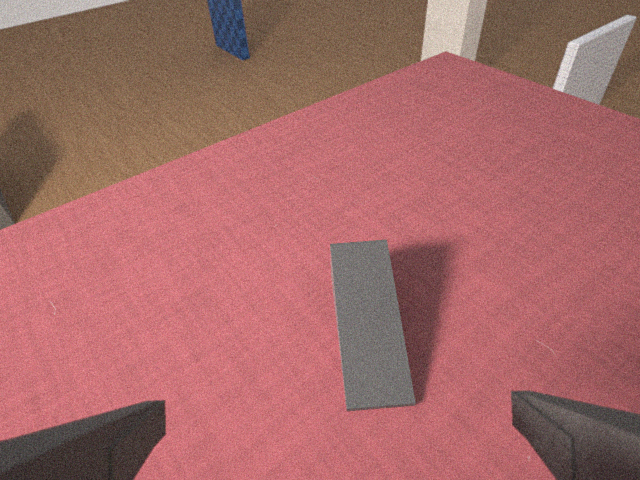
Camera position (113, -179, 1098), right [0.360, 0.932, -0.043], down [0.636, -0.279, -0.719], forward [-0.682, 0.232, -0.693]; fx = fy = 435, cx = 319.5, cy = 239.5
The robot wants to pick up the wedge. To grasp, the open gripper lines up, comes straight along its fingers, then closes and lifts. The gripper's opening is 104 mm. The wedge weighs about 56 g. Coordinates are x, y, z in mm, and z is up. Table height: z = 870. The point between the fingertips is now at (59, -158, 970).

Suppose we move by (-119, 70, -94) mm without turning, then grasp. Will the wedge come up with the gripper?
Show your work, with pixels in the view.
Open fingertips: (289, 278) and (443, 273)
Their height above the table: 5 mm
Way in: clear.
The fingers overlap it by 30 mm from their tips.
Width at the pads: 36 mm
Once gripped, the pads press on it head-on.
Weight: about 56 g
Center of mass: (365, 304)
The pads can hold that.
Answer: Yes

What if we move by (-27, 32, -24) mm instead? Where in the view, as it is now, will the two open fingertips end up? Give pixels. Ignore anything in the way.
(256, 353) and (517, 345)

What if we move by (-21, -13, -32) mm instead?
(148, 416) and (421, 409)

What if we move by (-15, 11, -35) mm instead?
(216, 411) and (485, 404)

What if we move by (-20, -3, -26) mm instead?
(170, 401) and (449, 393)

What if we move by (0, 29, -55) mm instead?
(277, 448) and (535, 442)

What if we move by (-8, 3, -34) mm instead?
(197, 434) and (479, 427)
